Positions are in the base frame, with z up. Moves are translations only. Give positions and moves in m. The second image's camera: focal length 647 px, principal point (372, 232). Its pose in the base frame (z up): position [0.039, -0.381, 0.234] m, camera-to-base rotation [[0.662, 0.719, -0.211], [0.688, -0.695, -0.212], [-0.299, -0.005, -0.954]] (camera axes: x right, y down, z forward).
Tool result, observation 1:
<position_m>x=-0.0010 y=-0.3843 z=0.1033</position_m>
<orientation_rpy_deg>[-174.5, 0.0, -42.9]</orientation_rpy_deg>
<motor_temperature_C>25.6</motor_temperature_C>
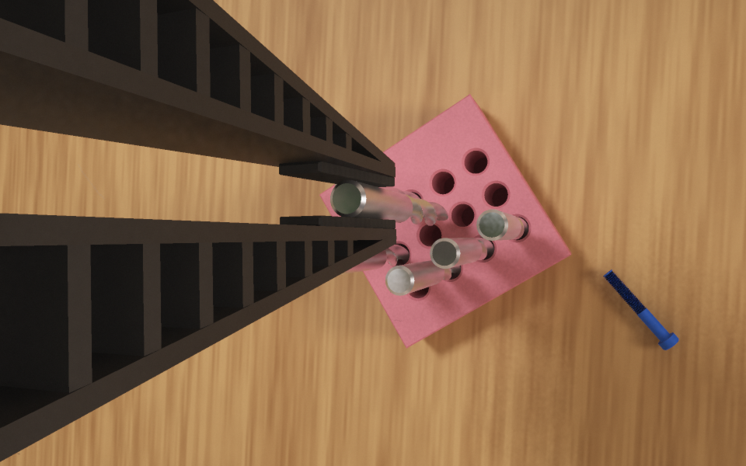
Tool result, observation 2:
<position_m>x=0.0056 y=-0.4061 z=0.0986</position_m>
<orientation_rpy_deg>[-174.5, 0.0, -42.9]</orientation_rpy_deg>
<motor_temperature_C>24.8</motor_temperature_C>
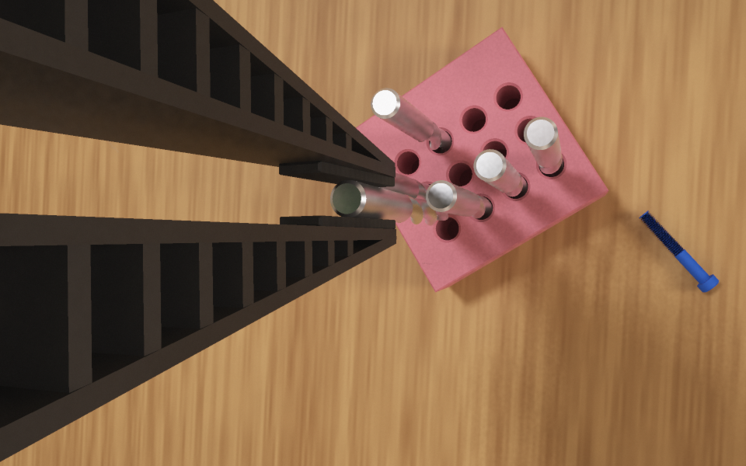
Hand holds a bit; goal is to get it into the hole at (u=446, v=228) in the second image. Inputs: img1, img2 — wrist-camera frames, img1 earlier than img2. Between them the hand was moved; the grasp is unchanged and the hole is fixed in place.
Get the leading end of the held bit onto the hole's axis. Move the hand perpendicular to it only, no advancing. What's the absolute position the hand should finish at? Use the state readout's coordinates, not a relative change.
x=0.0096 y=-0.4080 z=0.0986
